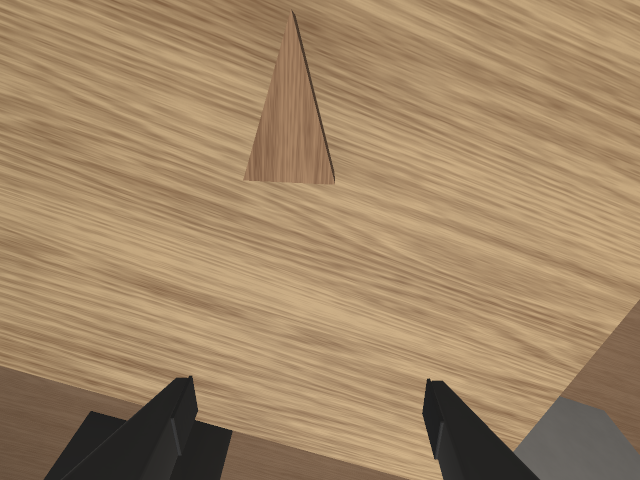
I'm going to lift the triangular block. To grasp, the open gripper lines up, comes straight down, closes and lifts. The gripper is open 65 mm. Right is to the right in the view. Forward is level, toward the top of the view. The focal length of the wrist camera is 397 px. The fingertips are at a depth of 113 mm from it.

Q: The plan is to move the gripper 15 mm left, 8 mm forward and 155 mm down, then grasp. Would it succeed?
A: No

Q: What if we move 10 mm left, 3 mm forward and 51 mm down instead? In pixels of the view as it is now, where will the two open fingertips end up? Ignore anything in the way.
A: (207, 290) and (370, 291)

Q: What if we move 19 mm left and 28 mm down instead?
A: (167, 331) and (352, 332)

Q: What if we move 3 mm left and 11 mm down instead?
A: (195, 366) and (406, 369)

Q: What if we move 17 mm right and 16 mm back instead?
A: (258, 434) and (476, 437)

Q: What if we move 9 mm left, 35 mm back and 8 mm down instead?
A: (189, 454) and (381, 457)

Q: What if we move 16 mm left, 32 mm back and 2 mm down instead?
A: (162, 461) and (363, 464)

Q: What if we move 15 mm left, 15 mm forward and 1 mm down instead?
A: (133, 348) and (373, 350)
